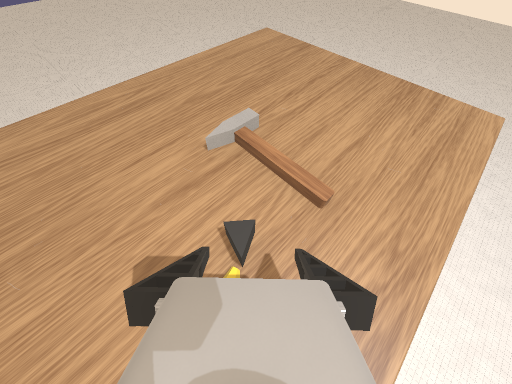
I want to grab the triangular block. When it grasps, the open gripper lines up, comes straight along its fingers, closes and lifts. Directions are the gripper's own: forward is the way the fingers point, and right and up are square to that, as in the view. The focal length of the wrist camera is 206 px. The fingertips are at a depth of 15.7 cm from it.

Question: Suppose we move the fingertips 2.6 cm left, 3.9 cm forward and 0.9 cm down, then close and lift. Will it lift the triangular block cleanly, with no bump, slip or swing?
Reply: Yes

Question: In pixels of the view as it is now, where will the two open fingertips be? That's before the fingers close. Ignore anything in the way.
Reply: (191, 236) and (259, 238)

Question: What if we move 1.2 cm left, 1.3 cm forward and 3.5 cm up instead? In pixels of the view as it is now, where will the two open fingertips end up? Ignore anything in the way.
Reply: (196, 202) and (279, 204)

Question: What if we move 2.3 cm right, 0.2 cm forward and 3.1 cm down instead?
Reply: (240, 284) and (319, 285)

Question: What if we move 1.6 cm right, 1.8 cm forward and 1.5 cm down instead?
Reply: (232, 255) and (307, 257)

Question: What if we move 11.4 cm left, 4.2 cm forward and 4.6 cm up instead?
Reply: (89, 176) and (163, 178)

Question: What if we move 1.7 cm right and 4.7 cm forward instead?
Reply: (237, 225) and (303, 226)

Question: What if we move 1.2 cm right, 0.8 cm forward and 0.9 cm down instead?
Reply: (226, 255) and (306, 257)

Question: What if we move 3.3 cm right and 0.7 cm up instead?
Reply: (253, 244) and (338, 246)

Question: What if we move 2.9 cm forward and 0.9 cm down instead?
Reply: (216, 242) and (288, 244)
